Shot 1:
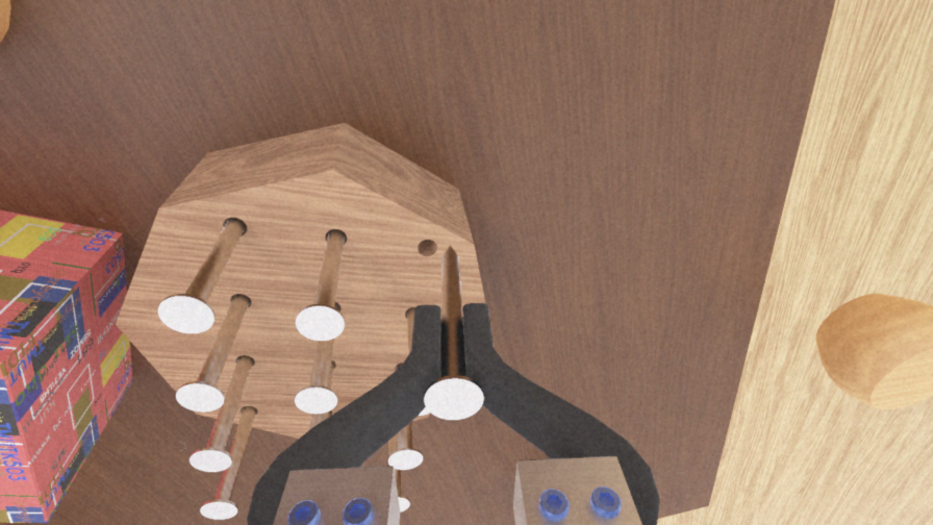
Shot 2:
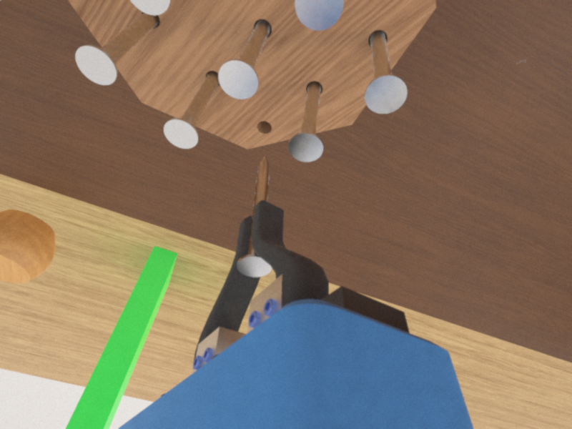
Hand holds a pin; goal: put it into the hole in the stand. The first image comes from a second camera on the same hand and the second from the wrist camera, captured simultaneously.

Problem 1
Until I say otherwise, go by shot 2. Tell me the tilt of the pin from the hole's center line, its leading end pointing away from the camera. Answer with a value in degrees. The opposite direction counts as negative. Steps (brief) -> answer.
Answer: If it were straight, the pin would be seen about 40° from end-on
It's seen about 36° from end-on
Its rear end leans 40 - 36 = 4° closer to the camera, so its leading end points farther from the camera
Answer: 4
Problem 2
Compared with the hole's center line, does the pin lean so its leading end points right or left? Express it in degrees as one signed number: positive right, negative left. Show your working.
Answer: Leading end at (265, 156)
50 mm back along its center line: (257, 230)
If it were straight, that would be at (244, 232)
The difference has a component of 12.3 px right
At about 2.47 px/mm, that's 12.3 / 2.47 = 5.0 mm
Its rear end leans asin(5.0 / 50) = 6° that way, so its leading end points left
Answer: -6
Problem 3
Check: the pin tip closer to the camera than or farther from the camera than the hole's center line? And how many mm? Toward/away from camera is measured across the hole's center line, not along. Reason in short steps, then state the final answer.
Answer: Shot 2: leading end at (265, 156), hole at (264, 127)
Shot 1: leading end at (450, 246), hole at (427, 248)
Let g be the gap along the axis, d the offset away from shot 2's camera, and s the offset to the right in shot 2
s ≈ 4.4 mm
In shot 2 it looks 13.7 mm out along the axis: 0.58 g + 0.82 d - 0.02 s = 13.7
In shot 1 it looks 0.4 mm out along the axis: 0.55 g - 0.22 d - 0.8 s = 0.4
Solving: g = 10.8 mm, d = 9.2 mm
Answer: 9.2 mm farther
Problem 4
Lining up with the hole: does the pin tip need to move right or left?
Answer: Left
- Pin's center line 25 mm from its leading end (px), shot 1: (451, 287)
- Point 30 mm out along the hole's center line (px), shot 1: (433, 299)
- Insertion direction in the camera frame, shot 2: [0.11, -0.73, 0.67]
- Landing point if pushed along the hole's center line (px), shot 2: (268, 144)
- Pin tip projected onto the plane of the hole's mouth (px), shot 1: (446, 230)
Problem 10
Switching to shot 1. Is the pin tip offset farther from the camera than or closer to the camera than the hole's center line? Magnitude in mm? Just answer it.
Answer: 6.3 mm closer
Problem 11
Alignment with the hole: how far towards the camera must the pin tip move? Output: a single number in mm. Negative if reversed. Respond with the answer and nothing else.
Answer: -6.3
